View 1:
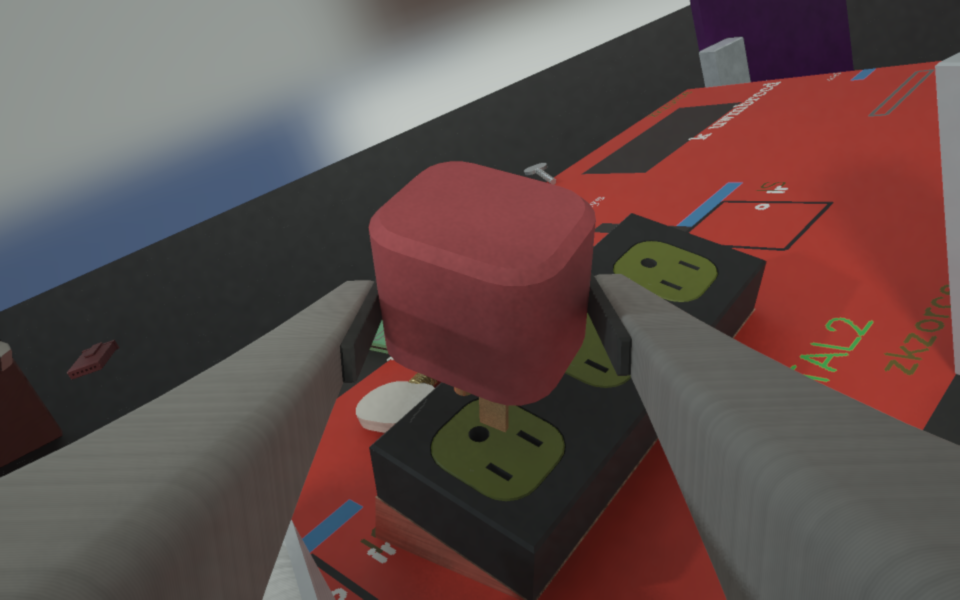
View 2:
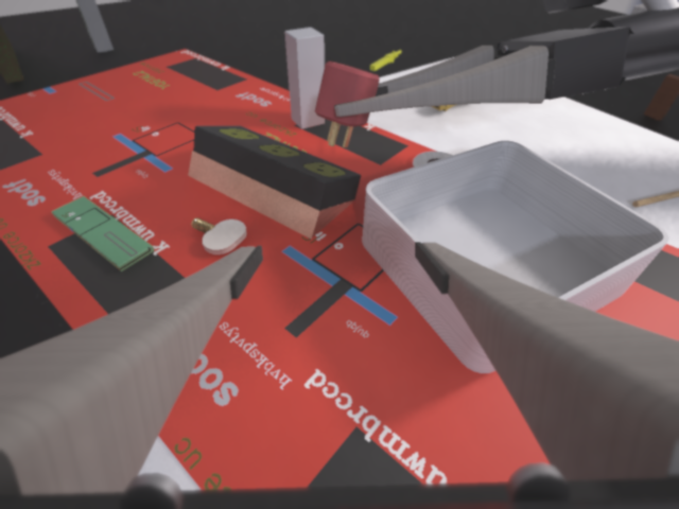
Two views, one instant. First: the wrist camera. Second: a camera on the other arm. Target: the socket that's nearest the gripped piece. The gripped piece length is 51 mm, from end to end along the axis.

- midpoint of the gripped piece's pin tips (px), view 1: (487, 398)
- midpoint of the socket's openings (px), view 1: (497, 445)
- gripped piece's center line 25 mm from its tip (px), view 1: (485, 316)
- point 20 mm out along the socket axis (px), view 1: (497, 387)
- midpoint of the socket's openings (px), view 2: (324, 169)
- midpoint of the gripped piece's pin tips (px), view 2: (334, 144)
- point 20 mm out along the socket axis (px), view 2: (330, 142)
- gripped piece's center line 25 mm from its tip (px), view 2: (343, 109)
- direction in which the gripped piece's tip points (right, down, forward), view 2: [-0.26, 0.86, 0.45]
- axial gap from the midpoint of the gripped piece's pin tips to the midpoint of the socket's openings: 19 mm
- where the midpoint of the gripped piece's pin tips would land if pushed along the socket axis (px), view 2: (328, 170)
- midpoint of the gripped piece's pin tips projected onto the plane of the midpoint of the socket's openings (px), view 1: (488, 454)
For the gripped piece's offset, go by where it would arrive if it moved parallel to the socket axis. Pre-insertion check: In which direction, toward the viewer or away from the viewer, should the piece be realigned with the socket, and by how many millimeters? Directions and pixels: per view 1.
Away from the viewer, 3 mm
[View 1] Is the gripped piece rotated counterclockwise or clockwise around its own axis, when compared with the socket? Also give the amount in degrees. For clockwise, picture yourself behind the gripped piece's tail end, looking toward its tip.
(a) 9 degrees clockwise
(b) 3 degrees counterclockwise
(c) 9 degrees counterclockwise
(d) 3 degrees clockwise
c
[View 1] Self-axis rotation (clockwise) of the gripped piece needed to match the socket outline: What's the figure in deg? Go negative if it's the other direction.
9
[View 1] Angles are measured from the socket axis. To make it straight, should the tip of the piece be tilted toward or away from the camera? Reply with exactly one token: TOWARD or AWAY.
TOWARD
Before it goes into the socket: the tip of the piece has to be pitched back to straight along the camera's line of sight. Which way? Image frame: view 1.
Toward the lens
